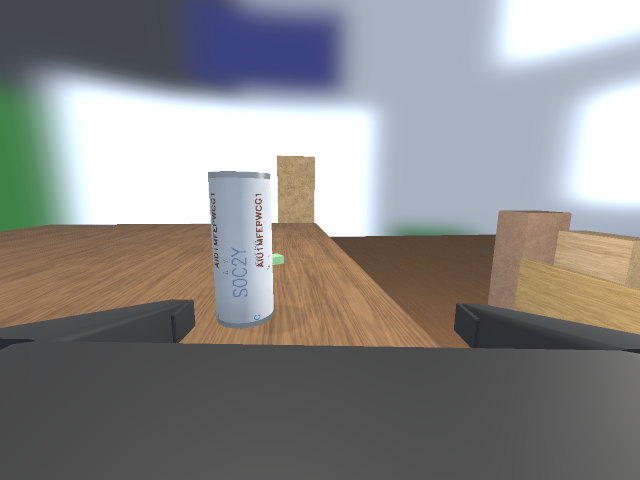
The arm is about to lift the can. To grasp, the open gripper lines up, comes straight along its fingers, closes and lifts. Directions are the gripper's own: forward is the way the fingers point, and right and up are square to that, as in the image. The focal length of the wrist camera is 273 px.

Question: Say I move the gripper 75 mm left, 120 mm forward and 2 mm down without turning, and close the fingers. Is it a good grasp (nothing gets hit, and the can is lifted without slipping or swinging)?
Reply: No.
